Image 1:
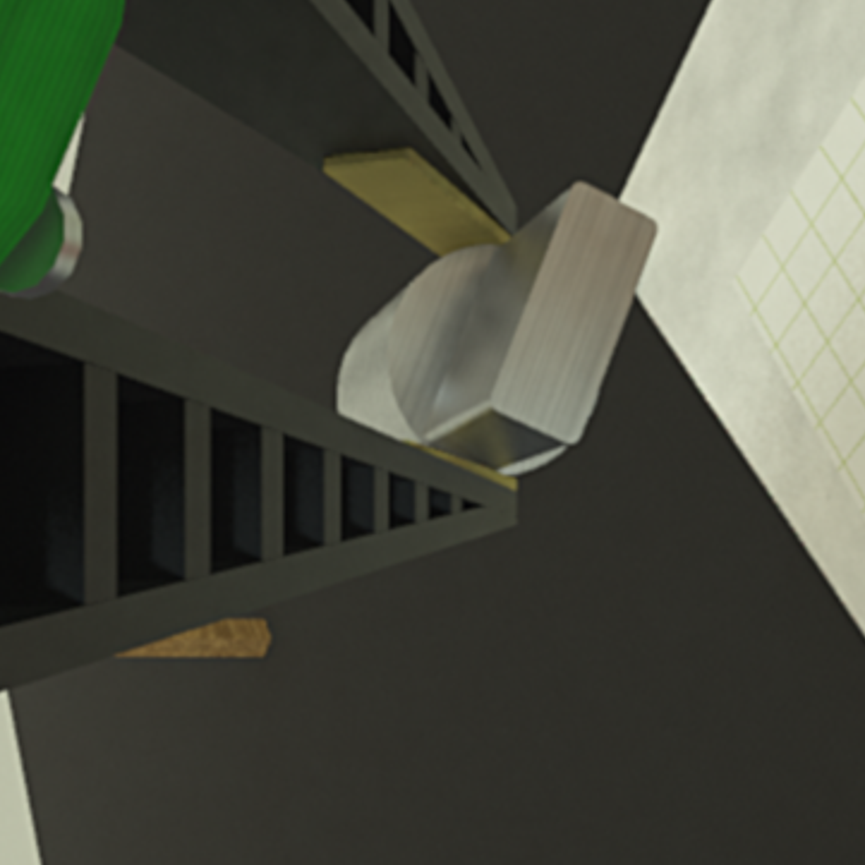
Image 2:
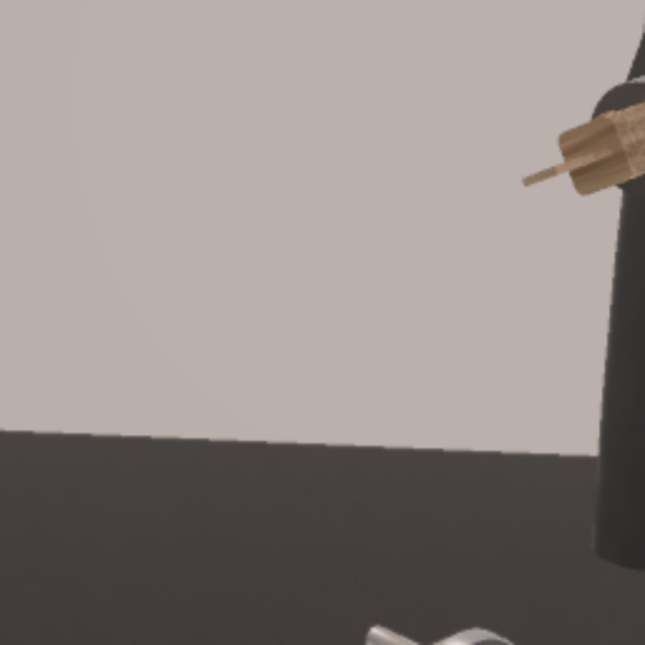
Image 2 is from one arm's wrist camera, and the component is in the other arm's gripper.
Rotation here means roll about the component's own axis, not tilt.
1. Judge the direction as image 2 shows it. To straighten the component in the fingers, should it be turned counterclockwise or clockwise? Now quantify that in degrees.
Clockwise, 21.7 degrees

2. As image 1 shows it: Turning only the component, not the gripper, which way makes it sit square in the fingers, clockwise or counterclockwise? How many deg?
Counterclockwise, 21.7 degrees
